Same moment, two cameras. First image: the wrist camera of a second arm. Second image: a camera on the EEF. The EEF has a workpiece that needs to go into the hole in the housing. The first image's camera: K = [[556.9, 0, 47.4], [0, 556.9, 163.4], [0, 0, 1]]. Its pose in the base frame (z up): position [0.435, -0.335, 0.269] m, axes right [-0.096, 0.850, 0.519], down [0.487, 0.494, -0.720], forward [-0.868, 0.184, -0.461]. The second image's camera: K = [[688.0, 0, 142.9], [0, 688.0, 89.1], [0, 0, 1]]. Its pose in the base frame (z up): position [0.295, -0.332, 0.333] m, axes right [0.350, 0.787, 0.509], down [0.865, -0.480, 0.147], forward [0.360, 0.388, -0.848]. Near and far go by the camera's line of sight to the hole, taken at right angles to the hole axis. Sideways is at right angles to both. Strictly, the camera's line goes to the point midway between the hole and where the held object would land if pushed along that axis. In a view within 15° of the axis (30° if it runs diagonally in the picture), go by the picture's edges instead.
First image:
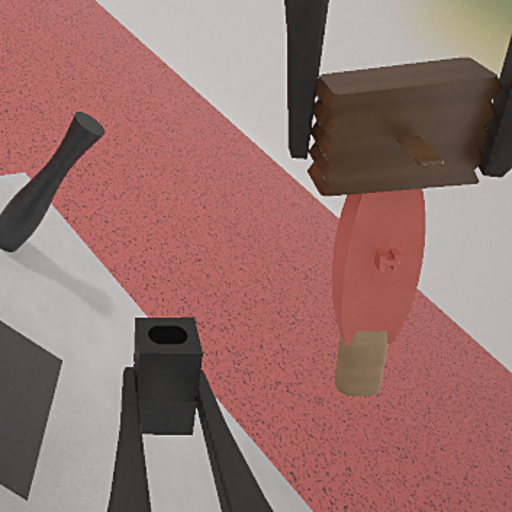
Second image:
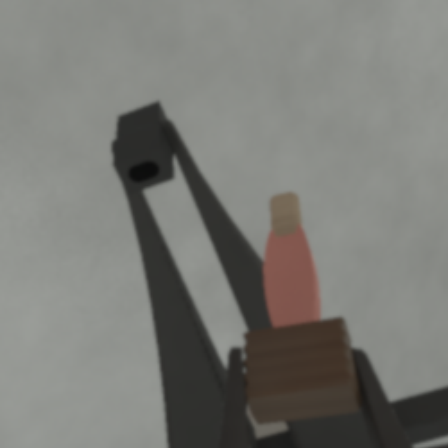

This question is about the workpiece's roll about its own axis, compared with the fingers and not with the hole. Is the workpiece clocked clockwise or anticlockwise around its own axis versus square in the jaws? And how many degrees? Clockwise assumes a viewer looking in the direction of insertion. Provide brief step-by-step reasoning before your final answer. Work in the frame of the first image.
Across its leading end, its midline runs from (335,386) to (379,385)
Square in the fingers, that would run from (334,381) to (380,390)
So it's rolled about 17° anticlockwise
Answer: Anticlockwise, 17 degrees
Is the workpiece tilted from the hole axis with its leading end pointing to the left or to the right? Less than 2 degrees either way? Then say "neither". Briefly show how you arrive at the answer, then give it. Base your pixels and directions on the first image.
Leading end at (357,386)
30 mm back along its center line: (381,223)
If it were straight, that would be at (413,222)
The difference has a component of 33.0 px to the left
At about 9.69 px/mm, that's 33.0 / 9.69 = 3.4 mm
Its tail end leans asin(3.4 / 30) = 7° that way, so its leading end points to the right
Answer: Right
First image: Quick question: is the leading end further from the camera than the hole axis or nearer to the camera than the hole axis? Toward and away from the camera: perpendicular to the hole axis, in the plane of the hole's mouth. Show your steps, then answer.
The first image: leading end at (357,386), hole at (167,334)
The second image: leading end at (284,199), hole at (143,171)
Let g be the gap along the axis, d the offset away from the first image's camera, and s the offset to the right in the first image
s ≈ 29.0 mm
In the first image it looks -3.4 mm out along the axis: 0.68 g + 0.72 d - 0.15 s = -3.4
In the second image it looks 4.9 mm out along the axis: 0.52 g - 0.85 d - 0.03 s = 4.9
Solving: g = 5.2 mm, d = -3.6 mm
Answer: Nearer
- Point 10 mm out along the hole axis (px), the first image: (170,293)
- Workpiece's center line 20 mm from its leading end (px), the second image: (290,265)
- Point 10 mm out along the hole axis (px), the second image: (142,198)
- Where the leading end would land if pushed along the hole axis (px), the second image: (280,186)
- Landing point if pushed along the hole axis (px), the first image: (349,408)
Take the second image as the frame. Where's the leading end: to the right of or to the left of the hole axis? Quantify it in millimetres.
Right, 28.1 mm
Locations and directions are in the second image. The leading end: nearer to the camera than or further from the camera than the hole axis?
Further
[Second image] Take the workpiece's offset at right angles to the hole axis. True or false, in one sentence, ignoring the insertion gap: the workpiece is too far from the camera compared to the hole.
True, it is too far from the camera.
